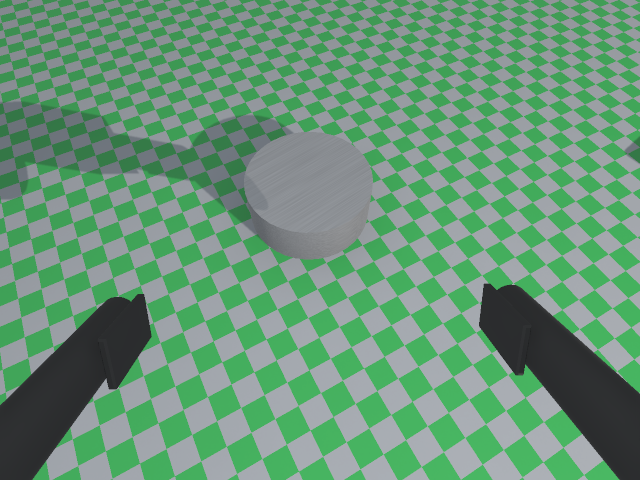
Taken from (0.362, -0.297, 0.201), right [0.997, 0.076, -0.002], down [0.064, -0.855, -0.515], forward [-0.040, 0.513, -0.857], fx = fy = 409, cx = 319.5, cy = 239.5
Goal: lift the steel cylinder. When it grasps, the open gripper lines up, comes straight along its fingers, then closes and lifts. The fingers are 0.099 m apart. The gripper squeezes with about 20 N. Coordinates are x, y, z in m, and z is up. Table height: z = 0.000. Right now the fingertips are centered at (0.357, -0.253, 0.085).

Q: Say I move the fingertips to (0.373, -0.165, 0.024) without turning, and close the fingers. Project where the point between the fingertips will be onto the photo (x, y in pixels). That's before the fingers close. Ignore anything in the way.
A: (359, 198)

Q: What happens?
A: A finger hits the steel cylinder on the way in.

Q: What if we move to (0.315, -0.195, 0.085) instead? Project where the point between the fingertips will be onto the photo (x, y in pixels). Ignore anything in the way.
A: (217, 156)

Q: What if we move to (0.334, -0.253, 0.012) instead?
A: (266, 365)

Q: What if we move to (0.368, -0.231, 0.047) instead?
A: (349, 297)

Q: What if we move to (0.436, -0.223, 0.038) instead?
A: (507, 297)
